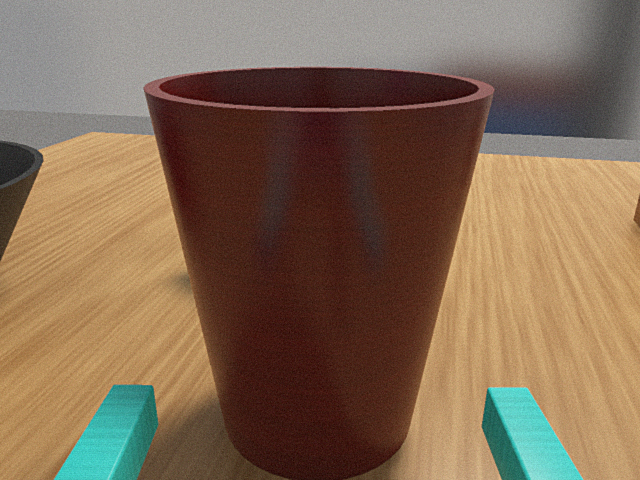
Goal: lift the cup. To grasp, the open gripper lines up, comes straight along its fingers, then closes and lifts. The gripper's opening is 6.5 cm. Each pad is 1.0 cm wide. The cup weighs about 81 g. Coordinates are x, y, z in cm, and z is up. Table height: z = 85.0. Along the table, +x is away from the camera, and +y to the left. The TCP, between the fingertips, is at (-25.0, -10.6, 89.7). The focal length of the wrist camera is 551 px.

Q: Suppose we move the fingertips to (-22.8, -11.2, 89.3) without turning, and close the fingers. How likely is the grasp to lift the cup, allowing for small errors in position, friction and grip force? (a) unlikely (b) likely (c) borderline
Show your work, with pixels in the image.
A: Open fingertips: (207, 357) and (479, 359)
Their height above the table: 4.3 cm
Way in: clear.
The fingers overlap it by 0.2 cm from their tips.
They only catch its edge, so the first finger pushes it aside.
Answer: a

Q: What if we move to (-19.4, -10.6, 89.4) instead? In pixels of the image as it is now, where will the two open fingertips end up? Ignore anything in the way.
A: (209, 288) and (430, 289)

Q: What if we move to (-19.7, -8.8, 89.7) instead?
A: (142, 282) and (368, 283)

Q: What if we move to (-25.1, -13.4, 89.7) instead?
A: (293, 409) and (624, 412)

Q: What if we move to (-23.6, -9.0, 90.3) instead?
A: (97, 344) and (396, 346)
